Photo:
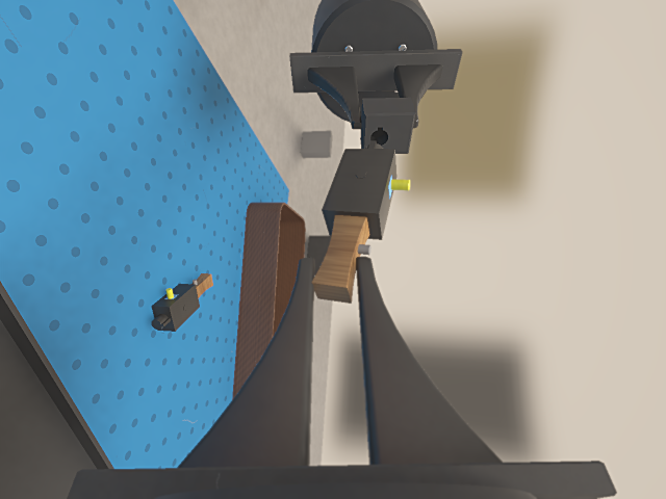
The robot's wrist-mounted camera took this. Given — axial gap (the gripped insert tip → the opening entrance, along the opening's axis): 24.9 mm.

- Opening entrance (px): x=379, y=137
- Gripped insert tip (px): x=374, y=151
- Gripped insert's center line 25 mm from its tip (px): x=363, y=189
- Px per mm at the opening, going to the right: 2.0
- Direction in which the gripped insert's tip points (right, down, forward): [0.26, -0.79, 0.56]
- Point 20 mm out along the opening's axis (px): x=383, y=161
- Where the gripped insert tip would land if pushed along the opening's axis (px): x=370, y=122
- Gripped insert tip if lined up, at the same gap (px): x=384, y=167
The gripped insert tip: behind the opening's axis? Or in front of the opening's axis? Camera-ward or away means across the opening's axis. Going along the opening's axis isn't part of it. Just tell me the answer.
In front
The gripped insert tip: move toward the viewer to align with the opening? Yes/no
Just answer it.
No
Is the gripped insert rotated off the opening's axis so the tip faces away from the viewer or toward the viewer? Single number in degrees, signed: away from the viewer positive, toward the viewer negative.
-1
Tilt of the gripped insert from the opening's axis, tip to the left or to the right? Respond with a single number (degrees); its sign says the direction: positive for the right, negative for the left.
16
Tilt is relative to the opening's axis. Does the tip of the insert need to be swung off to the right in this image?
No.
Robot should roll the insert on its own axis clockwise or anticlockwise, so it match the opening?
clockwise
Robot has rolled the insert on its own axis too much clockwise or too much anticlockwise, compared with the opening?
anticlockwise
